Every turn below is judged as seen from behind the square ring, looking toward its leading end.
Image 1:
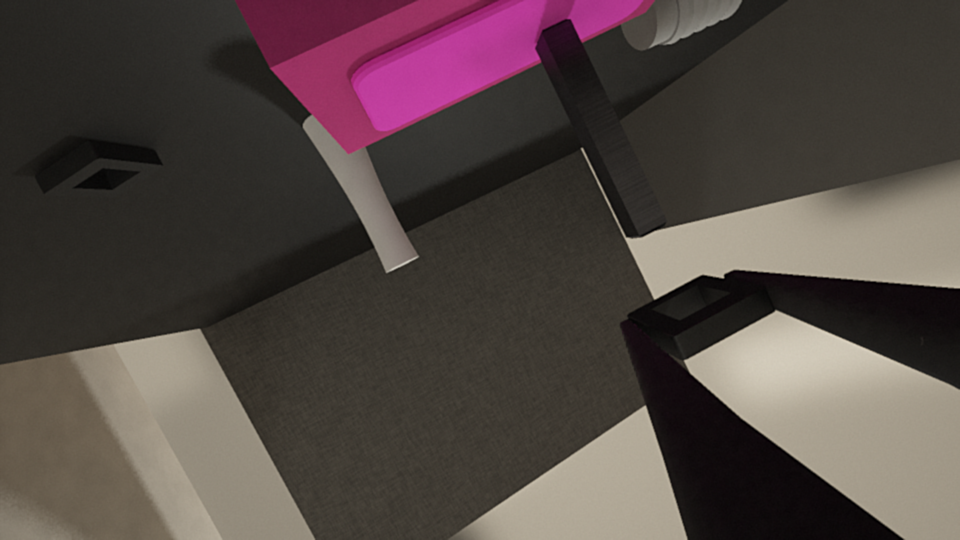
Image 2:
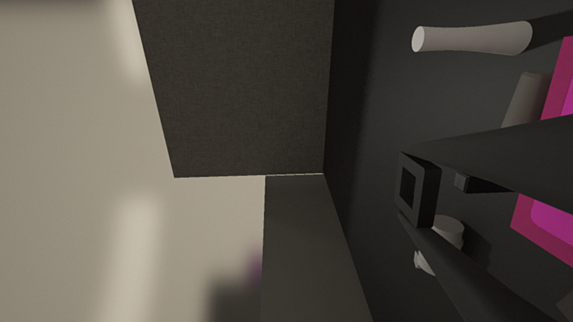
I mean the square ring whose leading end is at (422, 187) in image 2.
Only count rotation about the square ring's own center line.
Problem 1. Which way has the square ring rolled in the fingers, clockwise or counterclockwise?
clockwise
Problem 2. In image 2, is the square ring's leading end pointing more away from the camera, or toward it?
away
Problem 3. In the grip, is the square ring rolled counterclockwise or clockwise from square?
clockwise
